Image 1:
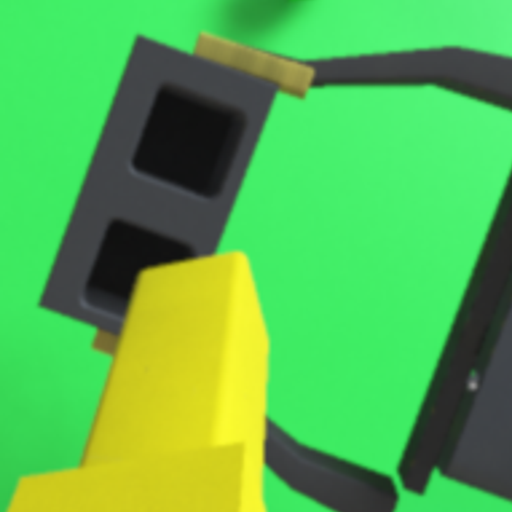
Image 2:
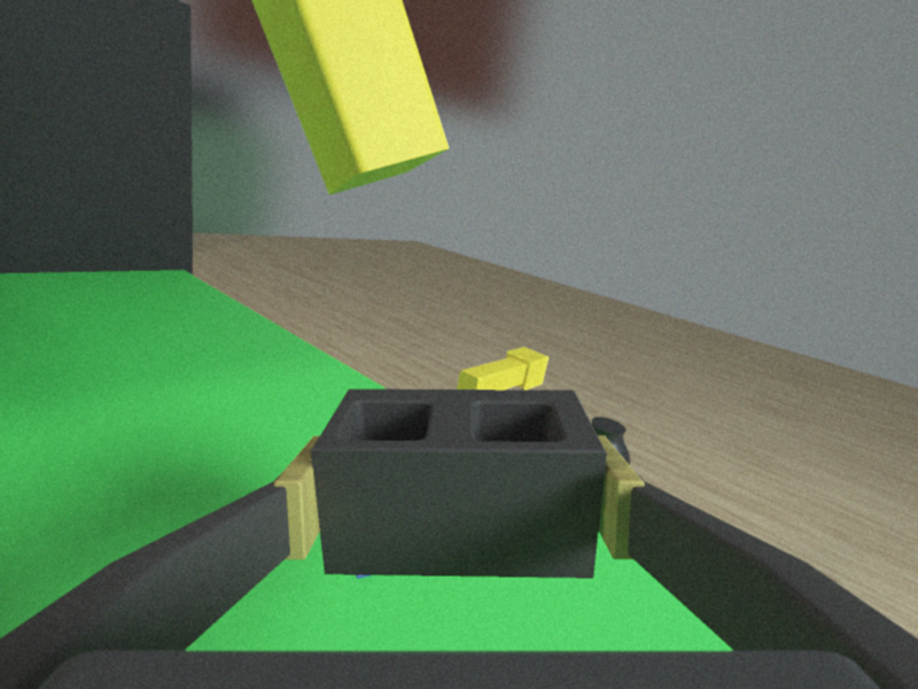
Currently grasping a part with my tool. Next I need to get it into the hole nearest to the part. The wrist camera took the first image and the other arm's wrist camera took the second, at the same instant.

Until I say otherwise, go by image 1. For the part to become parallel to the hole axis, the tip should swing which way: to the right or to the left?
Left
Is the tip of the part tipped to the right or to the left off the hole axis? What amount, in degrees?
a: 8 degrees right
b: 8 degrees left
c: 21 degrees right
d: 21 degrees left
a
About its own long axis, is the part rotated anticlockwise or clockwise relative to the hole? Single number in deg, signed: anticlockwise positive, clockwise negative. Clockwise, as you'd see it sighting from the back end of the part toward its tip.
35
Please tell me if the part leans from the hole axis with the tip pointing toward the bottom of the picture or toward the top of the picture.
Up
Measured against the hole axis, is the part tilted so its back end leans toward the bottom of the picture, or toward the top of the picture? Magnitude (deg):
Down, 17 degrees
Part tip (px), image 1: (203, 311)
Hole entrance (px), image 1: (137, 275)
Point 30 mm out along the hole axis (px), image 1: (138, 290)
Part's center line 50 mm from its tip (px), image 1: (180, 443)
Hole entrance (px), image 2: (387, 418)
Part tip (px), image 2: (386, 172)
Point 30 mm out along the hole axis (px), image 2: (381, 318)
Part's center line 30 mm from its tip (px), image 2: (334, 26)
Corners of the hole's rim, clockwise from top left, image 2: (355, 400), (432, 401), (425, 439), (334, 438)
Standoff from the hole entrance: 66.6 mm
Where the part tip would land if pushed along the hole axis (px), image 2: (399, 438)
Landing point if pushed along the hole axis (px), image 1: (186, 272)
